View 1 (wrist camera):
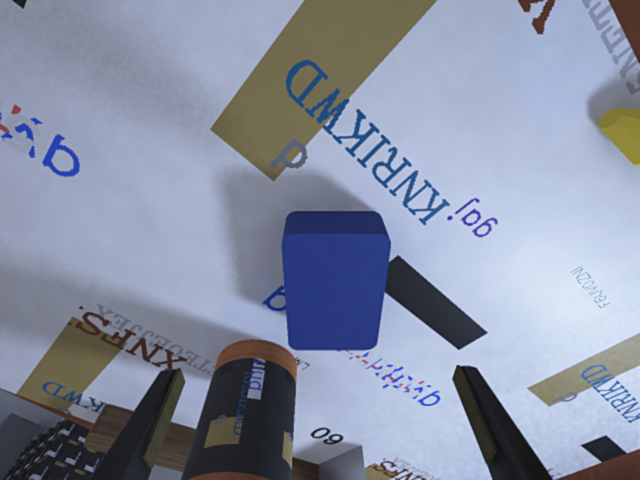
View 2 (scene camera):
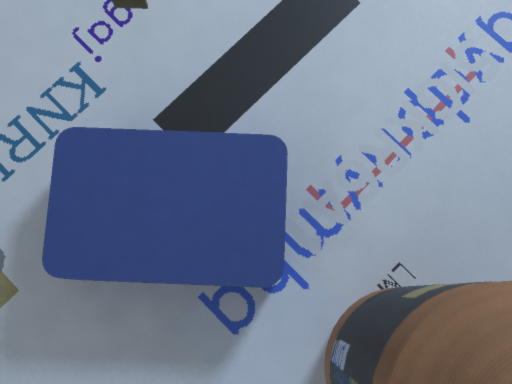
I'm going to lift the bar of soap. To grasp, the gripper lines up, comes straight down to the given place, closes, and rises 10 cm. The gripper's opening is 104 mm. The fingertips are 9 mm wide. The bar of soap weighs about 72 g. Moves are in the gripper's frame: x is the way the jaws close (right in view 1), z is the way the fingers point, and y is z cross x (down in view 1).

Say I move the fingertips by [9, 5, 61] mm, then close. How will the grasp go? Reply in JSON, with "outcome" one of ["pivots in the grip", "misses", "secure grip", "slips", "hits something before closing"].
{"outcome": "secure grip"}

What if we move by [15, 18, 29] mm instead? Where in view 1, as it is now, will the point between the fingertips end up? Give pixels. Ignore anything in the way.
[348, 343]

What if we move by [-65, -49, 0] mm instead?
[105, 273]

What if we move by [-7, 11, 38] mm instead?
[304, 320]

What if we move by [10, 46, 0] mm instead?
[341, 436]

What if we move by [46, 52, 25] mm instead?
[406, 393]

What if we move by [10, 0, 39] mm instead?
[339, 302]

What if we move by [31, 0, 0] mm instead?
[399, 371]
